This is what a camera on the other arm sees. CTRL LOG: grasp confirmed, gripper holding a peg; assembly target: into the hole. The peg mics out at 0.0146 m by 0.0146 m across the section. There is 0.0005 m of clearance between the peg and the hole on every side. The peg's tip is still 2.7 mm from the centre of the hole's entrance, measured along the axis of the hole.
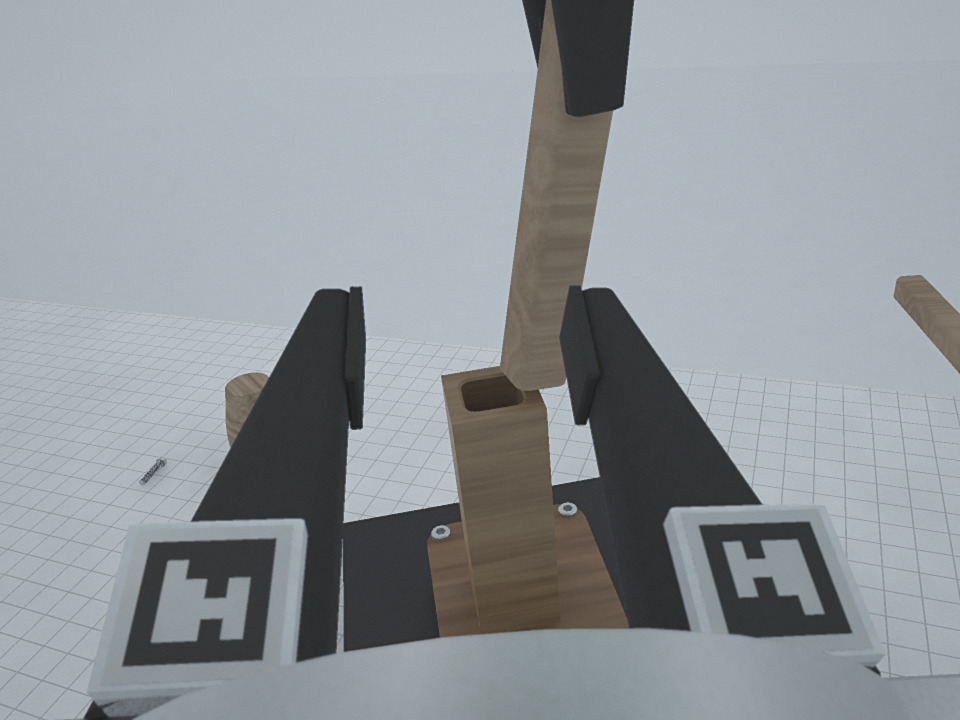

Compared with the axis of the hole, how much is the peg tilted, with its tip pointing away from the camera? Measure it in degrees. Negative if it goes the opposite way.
-1
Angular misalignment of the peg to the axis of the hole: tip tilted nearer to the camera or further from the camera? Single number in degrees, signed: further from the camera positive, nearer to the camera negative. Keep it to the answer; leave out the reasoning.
-1
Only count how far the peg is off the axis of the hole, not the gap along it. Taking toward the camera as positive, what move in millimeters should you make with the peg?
2 mm
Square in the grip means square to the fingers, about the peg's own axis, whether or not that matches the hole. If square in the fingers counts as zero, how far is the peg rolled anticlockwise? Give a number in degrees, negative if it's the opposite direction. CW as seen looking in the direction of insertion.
15
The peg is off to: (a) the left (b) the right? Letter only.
b
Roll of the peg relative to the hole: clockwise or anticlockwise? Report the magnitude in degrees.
Anticlockwise, 15°
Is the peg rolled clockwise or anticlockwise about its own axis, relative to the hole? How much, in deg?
Anticlockwise, 15°
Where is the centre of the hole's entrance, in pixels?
x=491, y=391
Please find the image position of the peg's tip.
x=532, y=375
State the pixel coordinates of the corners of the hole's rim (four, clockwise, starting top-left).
x=458, y=381, x=514, y=371, x=526, y=402, x=466, y=412
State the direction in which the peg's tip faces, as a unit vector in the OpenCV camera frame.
[-0.10, 0.87, 0.49]
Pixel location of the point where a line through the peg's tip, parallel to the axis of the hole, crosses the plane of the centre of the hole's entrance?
x=532, y=384
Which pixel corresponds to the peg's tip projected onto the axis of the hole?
x=490, y=382
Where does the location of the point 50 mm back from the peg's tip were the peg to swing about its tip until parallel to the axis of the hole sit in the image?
x=518, y=195
